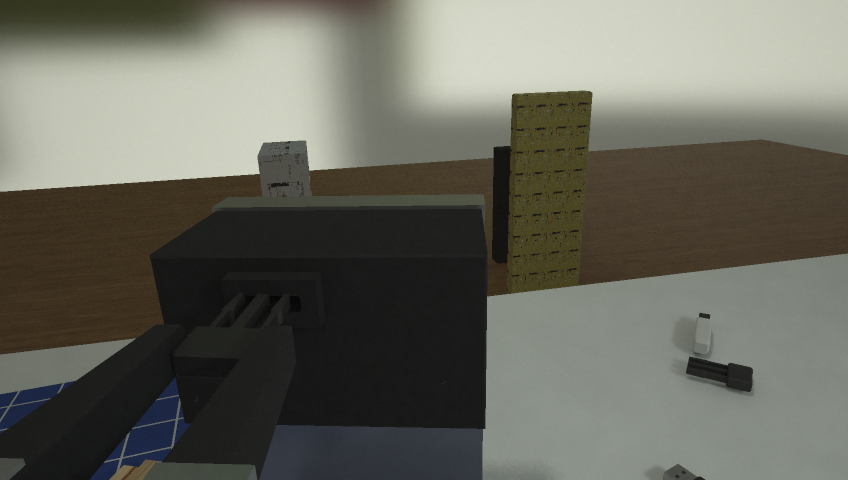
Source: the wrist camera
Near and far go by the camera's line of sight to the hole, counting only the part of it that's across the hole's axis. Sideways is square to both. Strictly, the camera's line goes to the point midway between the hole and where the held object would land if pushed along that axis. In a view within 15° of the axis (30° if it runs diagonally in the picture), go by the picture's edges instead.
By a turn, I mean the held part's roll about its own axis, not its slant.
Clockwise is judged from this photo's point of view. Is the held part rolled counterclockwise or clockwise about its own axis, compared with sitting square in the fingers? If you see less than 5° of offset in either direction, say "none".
none
